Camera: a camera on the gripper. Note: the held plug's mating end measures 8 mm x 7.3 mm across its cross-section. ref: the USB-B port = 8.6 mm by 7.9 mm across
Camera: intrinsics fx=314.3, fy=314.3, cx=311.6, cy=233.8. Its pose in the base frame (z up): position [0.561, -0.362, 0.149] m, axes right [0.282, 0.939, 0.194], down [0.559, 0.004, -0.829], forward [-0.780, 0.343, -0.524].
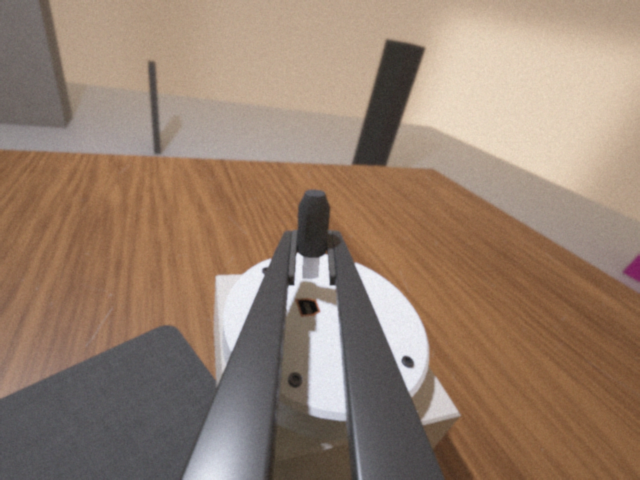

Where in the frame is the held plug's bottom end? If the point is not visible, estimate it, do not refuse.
[310, 273]
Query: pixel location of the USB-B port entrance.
[308, 306]
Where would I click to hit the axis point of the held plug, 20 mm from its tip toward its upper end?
[312, 235]
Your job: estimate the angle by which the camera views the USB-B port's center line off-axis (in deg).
46
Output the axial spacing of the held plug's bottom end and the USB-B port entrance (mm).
8.7
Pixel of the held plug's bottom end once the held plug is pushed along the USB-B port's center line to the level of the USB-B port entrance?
[306, 288]
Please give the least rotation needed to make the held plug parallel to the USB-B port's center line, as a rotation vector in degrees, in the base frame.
[-8, 3, 0]
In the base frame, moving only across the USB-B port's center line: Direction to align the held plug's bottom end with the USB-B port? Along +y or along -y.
-y
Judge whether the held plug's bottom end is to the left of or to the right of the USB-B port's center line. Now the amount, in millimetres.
2.8 mm left
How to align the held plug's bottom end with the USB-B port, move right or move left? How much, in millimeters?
2.8 mm right
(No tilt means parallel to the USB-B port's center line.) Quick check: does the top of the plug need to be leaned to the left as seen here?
No.
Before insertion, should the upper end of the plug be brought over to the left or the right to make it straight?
right
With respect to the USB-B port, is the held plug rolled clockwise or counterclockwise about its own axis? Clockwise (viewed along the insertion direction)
clockwise
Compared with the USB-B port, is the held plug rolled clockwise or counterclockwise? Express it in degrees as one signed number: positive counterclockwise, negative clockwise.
-16
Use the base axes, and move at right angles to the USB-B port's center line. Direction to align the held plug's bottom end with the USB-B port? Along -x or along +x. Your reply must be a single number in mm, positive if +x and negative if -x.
11.0
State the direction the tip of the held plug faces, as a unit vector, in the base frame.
[0.06, 0.13, -0.99]
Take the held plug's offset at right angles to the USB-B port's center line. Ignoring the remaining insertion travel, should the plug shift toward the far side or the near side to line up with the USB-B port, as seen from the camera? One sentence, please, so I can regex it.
It should shift toward the near side.
